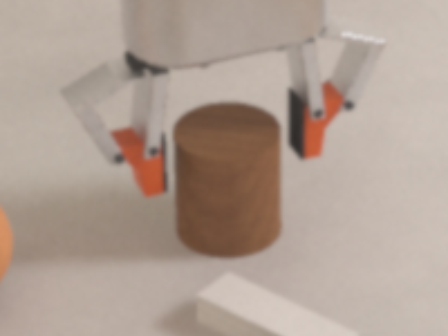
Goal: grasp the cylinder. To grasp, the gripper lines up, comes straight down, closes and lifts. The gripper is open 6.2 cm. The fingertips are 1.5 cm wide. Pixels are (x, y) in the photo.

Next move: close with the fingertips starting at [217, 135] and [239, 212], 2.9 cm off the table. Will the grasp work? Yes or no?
Yes
